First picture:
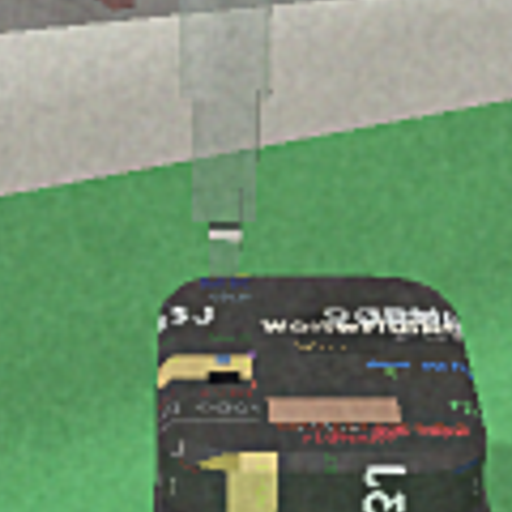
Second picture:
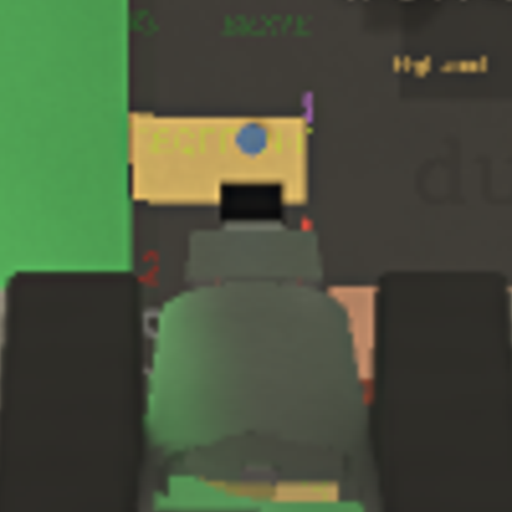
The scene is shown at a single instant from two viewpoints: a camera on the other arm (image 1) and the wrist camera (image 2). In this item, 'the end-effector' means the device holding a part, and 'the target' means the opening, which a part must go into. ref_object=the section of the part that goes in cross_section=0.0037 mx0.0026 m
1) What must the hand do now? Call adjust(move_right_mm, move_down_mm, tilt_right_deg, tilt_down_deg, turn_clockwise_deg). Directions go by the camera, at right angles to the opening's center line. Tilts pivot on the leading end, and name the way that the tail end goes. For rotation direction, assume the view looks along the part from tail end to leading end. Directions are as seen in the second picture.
adjust(0.0, 0.0, 0, 0, 0)

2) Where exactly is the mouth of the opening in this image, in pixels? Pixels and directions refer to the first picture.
[223, 377]

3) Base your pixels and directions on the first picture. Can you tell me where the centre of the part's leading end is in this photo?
[224, 273]

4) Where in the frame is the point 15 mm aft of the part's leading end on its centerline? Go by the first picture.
[224, 149]

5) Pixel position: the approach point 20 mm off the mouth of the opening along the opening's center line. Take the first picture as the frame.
[224, 221]

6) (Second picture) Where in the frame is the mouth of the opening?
[251, 205]

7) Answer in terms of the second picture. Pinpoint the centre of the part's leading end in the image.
[252, 244]

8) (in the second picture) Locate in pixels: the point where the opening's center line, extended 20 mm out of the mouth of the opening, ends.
[253, 264]

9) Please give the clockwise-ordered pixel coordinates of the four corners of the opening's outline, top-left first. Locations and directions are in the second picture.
[220, 181], [283, 181], [283, 228], [220, 228]

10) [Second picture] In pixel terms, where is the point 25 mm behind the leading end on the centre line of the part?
[254, 332]

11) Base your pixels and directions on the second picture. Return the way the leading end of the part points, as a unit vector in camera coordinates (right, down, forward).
[0.00, -0.27, 0.96]

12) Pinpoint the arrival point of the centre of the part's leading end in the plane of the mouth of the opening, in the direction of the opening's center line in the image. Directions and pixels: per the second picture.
[251, 205]

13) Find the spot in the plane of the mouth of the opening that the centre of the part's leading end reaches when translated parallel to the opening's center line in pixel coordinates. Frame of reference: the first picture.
[223, 377]
